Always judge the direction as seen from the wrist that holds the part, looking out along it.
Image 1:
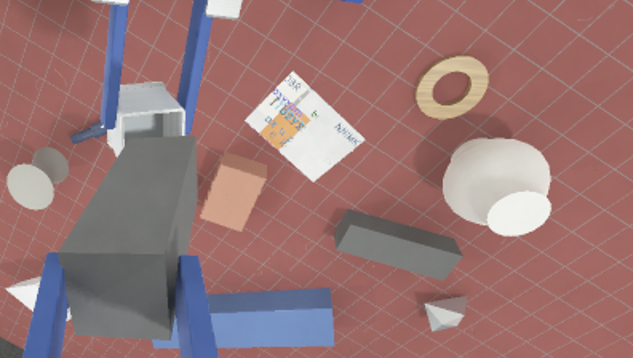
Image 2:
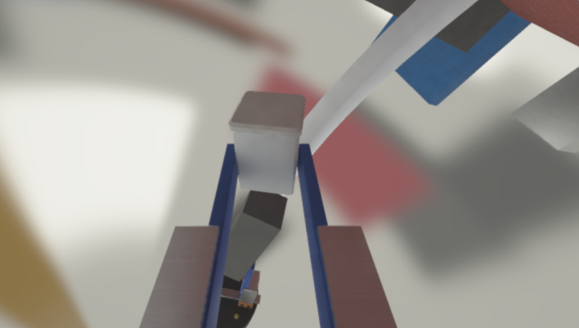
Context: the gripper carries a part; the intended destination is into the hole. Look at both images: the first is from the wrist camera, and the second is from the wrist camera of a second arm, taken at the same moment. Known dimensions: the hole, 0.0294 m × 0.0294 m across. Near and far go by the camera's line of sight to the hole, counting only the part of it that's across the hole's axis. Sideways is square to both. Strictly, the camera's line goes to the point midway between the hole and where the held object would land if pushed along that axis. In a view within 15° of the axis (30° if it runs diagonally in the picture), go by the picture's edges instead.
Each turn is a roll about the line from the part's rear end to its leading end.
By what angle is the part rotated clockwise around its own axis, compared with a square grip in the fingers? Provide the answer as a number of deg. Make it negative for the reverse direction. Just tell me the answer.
-7

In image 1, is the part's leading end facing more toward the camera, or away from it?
away

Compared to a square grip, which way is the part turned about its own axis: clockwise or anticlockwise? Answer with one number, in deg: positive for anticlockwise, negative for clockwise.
7
